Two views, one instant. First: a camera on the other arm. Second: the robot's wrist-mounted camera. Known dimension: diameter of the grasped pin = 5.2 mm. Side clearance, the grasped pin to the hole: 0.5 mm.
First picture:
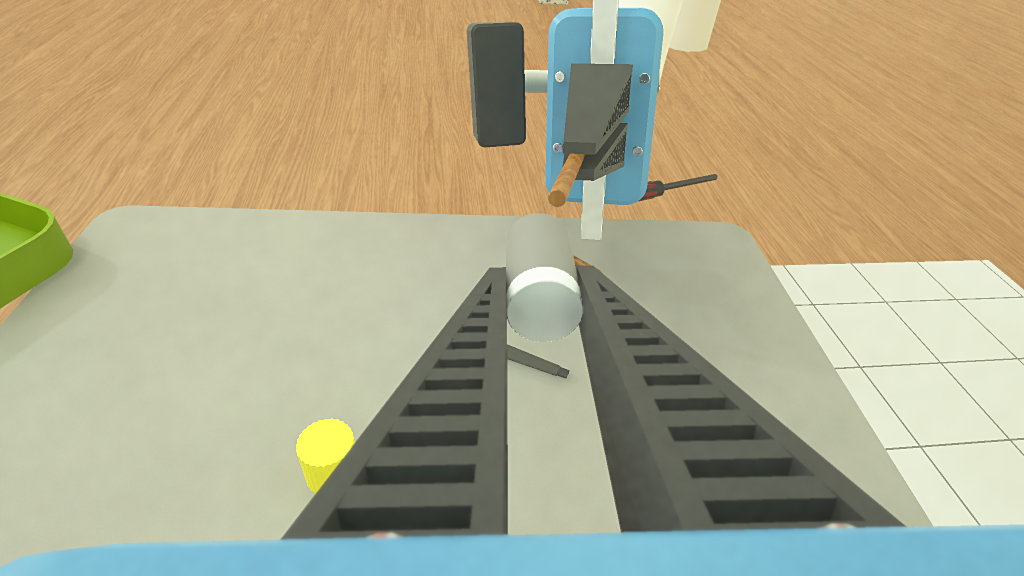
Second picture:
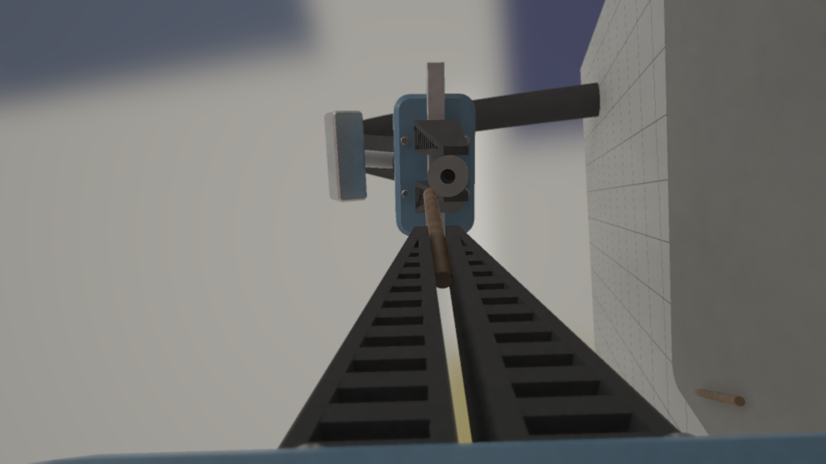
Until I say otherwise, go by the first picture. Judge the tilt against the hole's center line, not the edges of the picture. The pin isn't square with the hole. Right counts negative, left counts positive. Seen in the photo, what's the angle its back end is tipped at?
-12°
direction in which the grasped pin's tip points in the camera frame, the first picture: [-0.21, 0.44, -0.87]
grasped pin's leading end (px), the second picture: (429, 194)
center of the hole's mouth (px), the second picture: (447, 176)
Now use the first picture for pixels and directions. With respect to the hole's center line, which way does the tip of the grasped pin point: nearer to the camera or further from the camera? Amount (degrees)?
nearer, 9°
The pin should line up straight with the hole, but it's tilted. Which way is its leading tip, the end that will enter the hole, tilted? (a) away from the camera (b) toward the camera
b
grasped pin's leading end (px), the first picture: (557, 198)
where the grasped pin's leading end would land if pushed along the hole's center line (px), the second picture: (432, 191)
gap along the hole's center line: 13 mm
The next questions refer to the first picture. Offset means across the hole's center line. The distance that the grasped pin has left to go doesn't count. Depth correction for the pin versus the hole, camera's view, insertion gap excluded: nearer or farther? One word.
farther
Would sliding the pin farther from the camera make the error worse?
No
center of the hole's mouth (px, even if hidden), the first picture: (537, 242)
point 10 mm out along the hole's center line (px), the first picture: (535, 224)
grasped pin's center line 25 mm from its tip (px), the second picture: (433, 217)
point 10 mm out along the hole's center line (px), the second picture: (446, 178)
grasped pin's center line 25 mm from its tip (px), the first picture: (568, 174)
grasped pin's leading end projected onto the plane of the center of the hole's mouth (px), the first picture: (561, 219)
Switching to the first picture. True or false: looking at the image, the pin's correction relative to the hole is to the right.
False
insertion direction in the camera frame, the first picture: [0.01, 0.56, -0.83]
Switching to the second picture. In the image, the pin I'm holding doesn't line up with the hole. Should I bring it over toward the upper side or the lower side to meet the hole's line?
upper
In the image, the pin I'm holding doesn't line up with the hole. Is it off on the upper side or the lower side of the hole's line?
lower
